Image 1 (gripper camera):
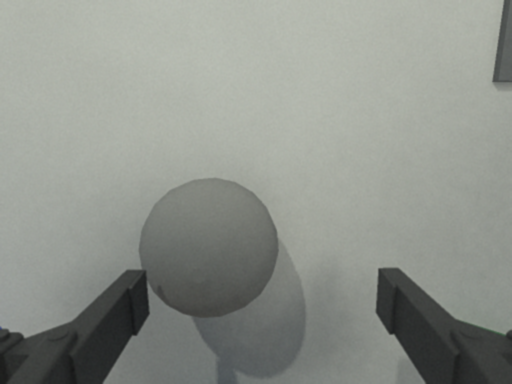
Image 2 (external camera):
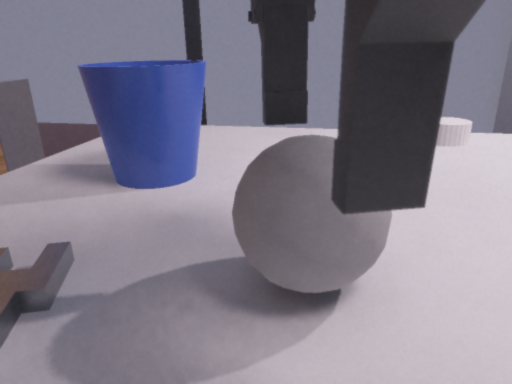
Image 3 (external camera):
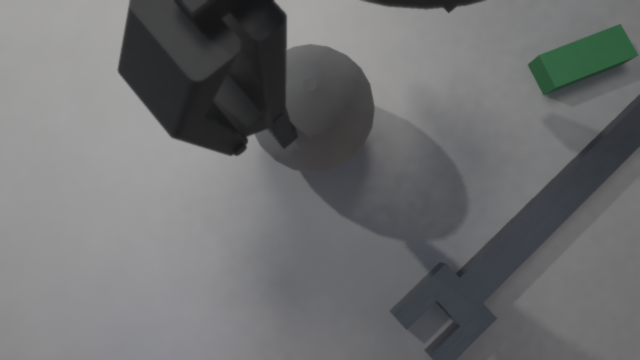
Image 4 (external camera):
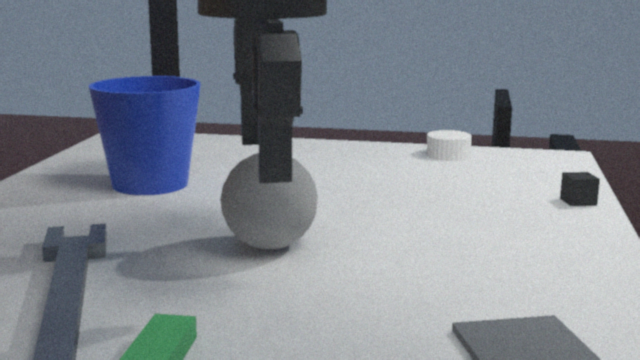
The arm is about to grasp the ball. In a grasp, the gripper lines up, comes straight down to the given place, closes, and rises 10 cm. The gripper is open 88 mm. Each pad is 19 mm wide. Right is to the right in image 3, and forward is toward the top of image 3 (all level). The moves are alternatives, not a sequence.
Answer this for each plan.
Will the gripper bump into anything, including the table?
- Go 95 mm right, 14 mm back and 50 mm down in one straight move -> Yes
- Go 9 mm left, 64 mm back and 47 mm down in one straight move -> No
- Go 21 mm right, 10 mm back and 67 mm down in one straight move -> Yes
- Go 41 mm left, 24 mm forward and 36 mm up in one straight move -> No
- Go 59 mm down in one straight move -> Yes
